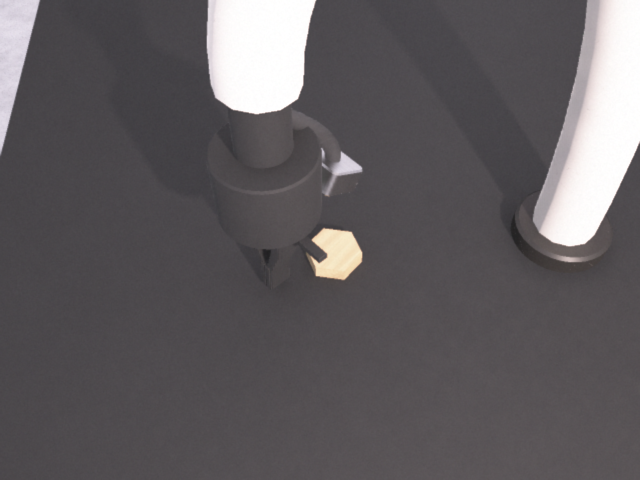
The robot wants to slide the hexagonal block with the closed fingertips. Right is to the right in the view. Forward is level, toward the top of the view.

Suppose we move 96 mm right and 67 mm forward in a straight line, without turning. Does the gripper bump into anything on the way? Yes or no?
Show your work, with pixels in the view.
Path of the gripper's tip: (276, 278) to (377, 221)
Height above the table: 5 mm to 5 mm
After 24 mm, a finger hits the hexagonal block at (311, 258).
Answer: Yes
